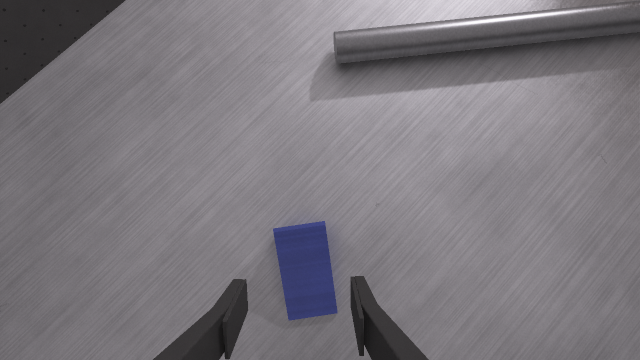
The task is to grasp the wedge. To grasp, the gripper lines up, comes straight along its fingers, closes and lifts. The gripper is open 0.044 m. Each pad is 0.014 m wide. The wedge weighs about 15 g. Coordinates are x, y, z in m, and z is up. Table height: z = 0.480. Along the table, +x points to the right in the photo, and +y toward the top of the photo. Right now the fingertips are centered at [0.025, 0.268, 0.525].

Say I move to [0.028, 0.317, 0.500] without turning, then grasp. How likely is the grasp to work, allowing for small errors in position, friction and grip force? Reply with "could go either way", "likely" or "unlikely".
unlikely

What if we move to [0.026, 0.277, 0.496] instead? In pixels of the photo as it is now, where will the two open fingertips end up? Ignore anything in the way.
[262, 268] and [348, 266]

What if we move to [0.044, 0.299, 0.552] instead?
[286, 214] and [404, 211]

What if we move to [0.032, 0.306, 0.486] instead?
[276, 214] and [356, 212]
